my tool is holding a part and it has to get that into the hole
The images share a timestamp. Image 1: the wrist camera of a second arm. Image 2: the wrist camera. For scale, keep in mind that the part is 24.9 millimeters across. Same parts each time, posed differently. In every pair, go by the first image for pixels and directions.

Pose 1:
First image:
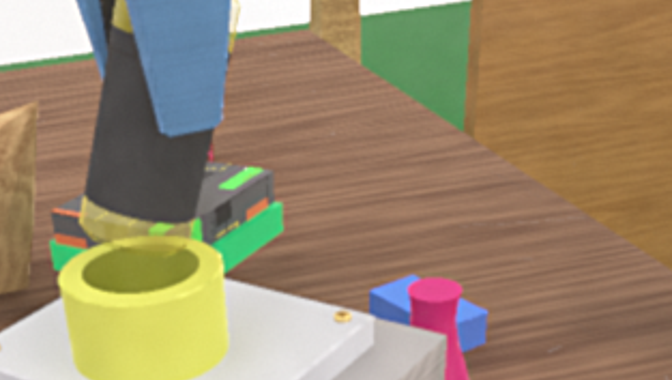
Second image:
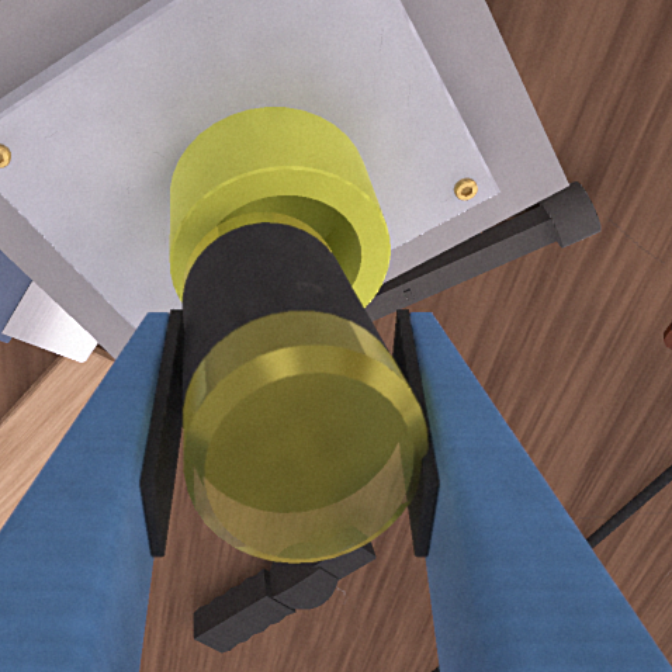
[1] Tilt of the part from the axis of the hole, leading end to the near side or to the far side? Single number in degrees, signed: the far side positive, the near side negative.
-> -4
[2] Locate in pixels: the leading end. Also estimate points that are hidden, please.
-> (133, 239)
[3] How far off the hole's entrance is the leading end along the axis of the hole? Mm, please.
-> 5.3 mm

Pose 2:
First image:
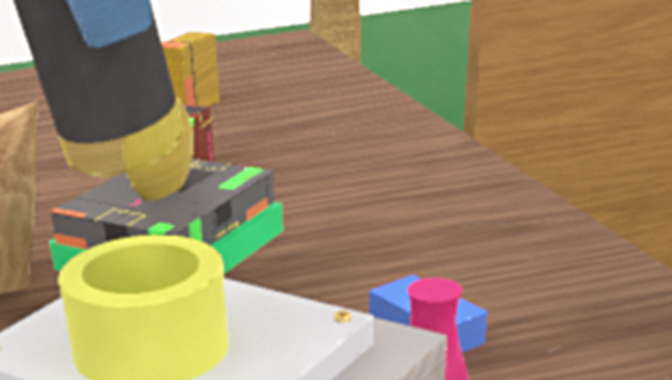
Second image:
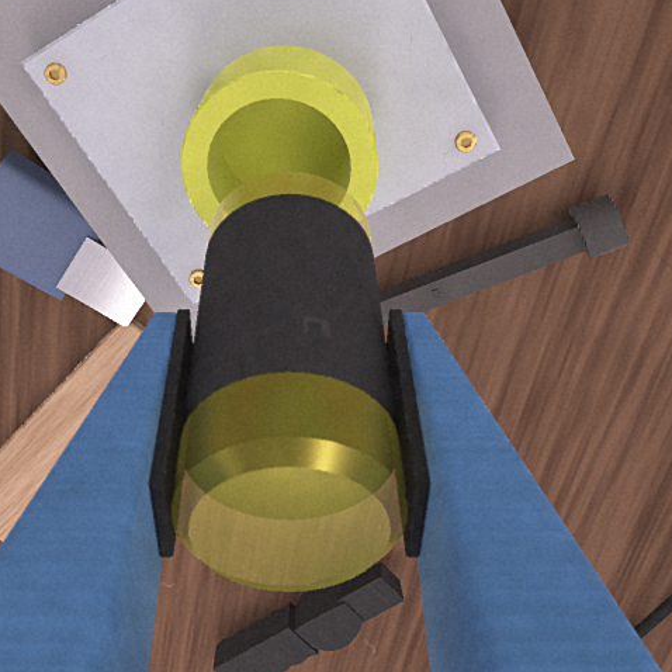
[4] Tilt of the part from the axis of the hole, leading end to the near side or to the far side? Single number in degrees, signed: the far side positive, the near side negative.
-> 6
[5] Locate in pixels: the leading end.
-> (127, 151)
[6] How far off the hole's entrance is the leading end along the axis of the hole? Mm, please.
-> 27.6 mm

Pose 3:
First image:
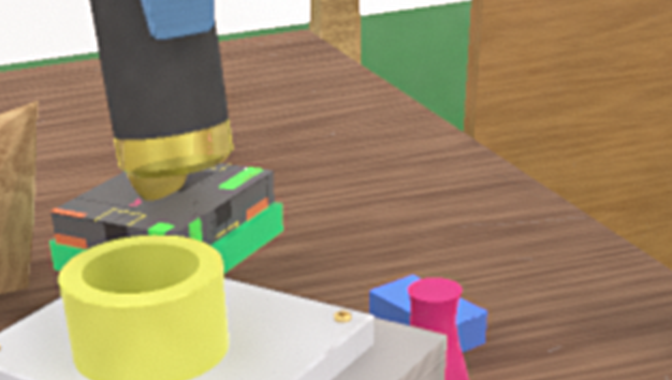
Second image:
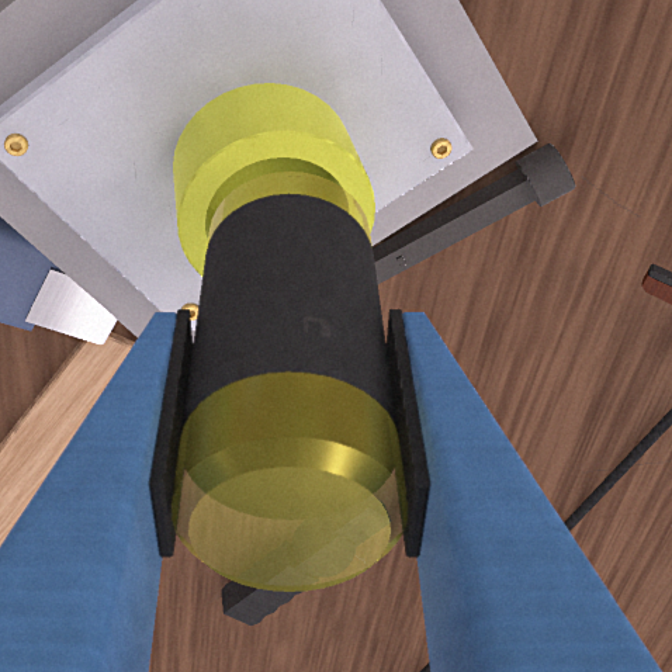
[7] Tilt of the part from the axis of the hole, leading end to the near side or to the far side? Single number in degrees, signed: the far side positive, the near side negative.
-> -8
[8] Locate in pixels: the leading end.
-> (177, 166)
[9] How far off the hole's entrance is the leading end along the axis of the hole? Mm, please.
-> 21.0 mm
